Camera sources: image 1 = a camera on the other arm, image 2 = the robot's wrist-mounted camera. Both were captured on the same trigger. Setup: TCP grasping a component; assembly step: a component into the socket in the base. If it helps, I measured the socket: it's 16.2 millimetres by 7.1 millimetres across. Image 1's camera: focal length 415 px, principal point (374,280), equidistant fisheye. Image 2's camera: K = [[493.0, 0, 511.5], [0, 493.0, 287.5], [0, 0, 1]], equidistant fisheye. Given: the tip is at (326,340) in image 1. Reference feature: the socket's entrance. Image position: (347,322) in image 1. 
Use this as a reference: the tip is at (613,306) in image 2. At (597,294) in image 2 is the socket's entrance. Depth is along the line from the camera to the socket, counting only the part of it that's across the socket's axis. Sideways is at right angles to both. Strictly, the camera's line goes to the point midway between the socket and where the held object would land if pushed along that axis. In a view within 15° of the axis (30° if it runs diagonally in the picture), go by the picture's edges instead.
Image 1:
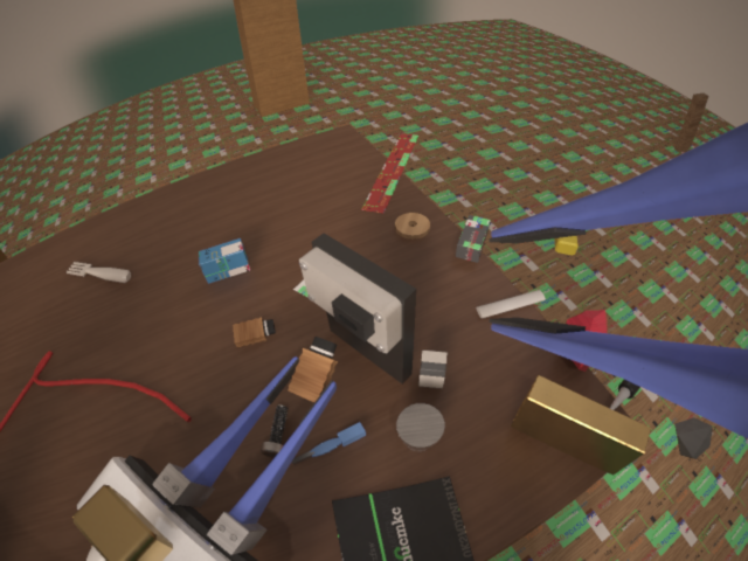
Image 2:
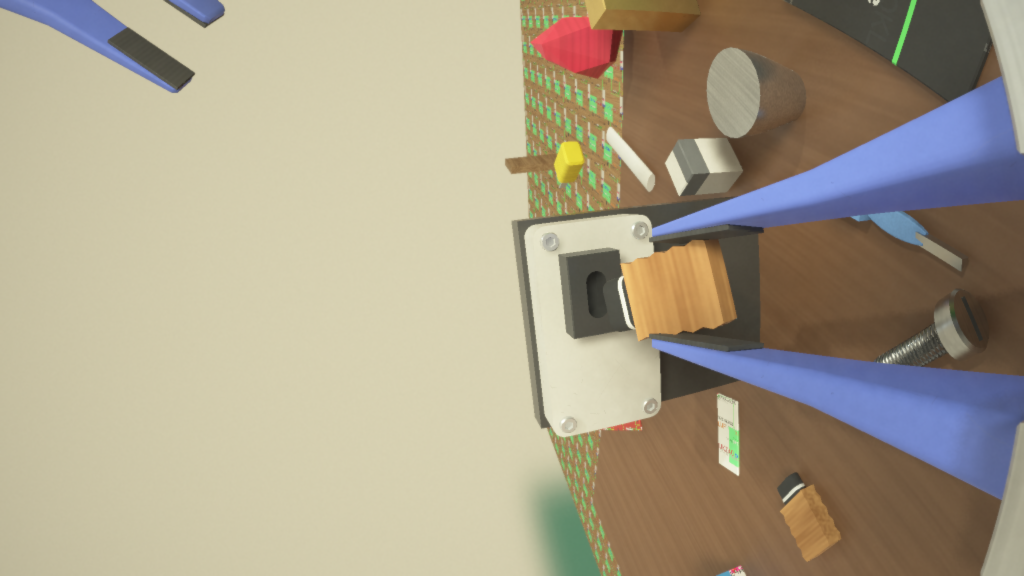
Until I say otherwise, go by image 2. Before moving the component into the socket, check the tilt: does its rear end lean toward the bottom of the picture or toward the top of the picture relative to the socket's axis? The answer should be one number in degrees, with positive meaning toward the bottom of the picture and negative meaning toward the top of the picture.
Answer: -28
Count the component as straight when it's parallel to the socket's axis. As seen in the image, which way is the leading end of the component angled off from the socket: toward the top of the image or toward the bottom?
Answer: bottom
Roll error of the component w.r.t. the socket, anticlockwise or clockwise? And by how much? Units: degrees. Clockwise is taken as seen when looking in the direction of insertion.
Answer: 1° clockwise
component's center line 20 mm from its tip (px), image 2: (665,293)
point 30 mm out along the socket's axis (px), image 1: (314,352)
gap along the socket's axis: 19.6 mm
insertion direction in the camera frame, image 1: [0.67, -0.57, 0.48]
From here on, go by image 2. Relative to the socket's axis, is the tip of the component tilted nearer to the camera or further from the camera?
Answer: nearer
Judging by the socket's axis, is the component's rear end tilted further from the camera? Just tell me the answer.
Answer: yes
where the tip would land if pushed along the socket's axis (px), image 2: (592,294)
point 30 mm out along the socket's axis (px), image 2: (633,313)
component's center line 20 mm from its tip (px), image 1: (314,370)
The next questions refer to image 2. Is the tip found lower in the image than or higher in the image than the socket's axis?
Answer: lower
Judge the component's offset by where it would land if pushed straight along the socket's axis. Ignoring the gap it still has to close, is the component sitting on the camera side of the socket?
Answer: Yes
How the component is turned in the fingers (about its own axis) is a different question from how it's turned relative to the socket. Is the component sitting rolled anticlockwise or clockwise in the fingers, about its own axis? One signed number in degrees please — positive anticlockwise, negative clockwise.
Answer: 7
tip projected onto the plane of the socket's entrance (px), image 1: (347,320)
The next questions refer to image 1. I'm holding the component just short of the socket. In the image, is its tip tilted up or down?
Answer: Up
